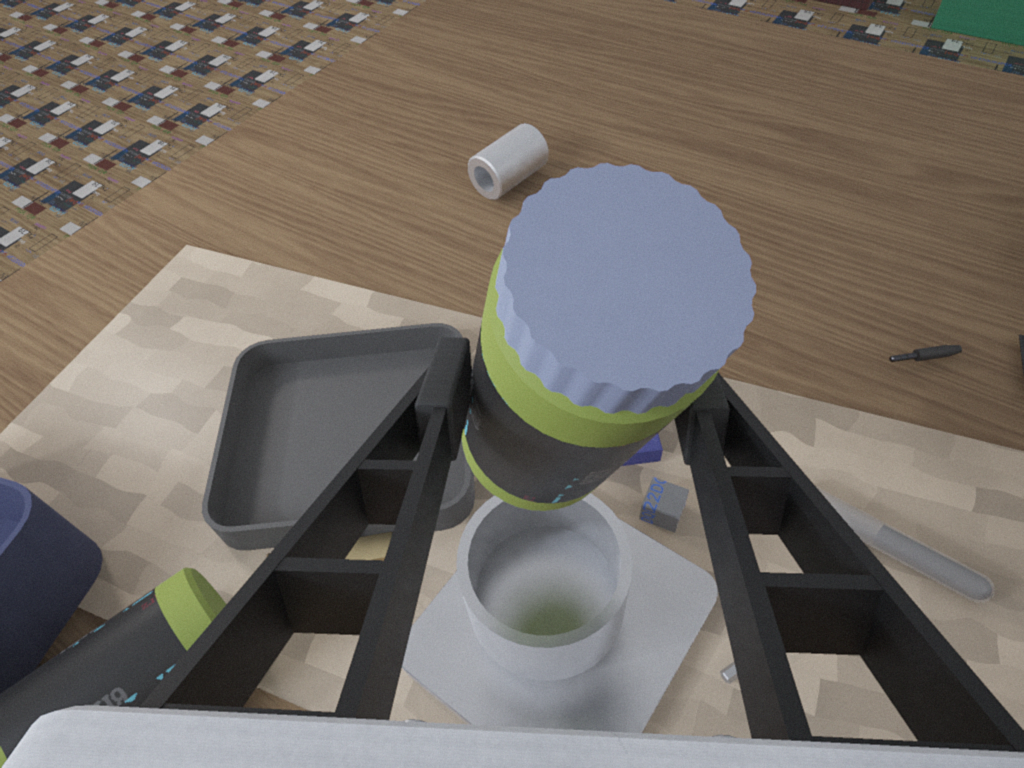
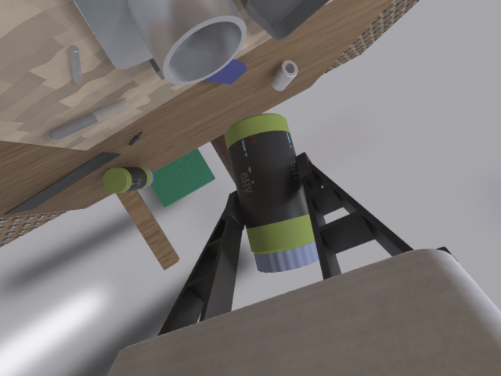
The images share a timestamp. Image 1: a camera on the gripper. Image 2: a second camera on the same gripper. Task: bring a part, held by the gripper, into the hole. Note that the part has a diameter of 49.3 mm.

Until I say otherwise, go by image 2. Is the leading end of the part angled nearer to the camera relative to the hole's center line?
No
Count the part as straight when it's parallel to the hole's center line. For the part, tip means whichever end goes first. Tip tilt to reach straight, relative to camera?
13° toward the camera.
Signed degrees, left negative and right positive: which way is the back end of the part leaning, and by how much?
-15°
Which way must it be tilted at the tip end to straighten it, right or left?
left
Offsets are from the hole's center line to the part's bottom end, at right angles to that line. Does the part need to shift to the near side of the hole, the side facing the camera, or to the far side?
near
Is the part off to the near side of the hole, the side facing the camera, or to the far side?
far
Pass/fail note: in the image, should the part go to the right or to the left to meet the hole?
To the left
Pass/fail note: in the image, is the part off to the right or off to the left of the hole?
Off to the right
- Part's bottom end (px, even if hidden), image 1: (538, 435)
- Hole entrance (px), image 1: (543, 557)
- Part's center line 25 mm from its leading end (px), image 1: (552, 410)
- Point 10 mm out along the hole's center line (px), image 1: (543, 546)
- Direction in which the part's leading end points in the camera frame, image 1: [-0.13, 0.36, 0.92]
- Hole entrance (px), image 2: (206, 55)
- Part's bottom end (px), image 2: (255, 127)
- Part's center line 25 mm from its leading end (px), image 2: (262, 158)
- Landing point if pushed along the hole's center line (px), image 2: (216, 61)
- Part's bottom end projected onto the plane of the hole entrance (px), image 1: (542, 517)
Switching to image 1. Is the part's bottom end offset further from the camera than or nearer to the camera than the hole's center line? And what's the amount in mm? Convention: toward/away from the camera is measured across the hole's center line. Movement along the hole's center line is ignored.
16 mm further
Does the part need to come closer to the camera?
Yes.
